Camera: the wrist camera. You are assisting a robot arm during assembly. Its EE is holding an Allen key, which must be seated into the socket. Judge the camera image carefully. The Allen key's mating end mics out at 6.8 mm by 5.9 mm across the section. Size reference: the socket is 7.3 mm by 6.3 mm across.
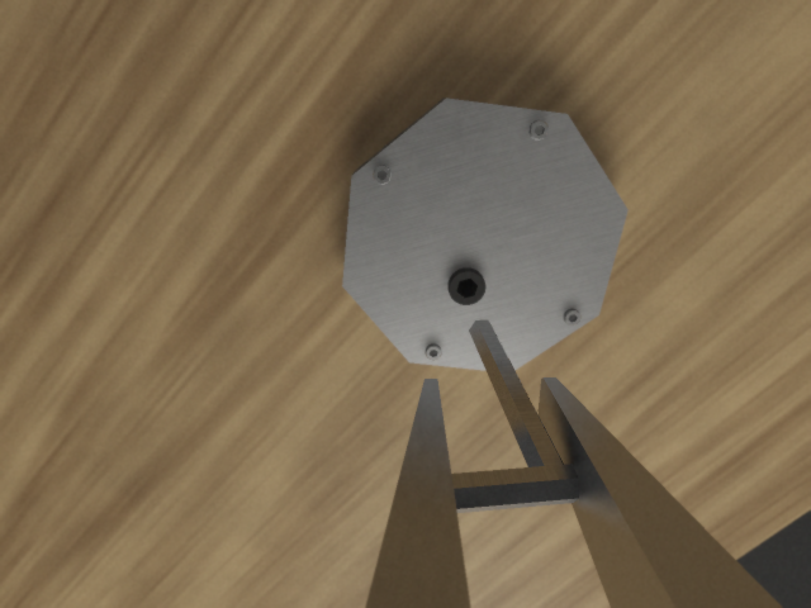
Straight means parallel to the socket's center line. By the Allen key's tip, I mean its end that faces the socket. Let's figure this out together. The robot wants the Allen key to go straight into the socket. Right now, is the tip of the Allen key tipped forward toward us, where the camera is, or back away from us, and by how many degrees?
Forward toward us, 7.2 degrees.

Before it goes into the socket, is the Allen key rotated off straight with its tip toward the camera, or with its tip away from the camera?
It's rotated with its tip toward the camera.

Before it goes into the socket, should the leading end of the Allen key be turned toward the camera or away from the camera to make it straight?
away

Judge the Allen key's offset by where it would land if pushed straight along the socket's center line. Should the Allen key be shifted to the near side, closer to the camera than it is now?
No

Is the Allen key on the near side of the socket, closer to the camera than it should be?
Yes

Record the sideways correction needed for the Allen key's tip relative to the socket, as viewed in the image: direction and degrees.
Right, 3.8°

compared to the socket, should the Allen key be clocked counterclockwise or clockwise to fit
counterclockwise

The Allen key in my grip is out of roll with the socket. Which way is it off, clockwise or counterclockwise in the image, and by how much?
Clockwise, by 15.3°.

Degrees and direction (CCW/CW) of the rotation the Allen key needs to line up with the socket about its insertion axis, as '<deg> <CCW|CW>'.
15.3 CCW
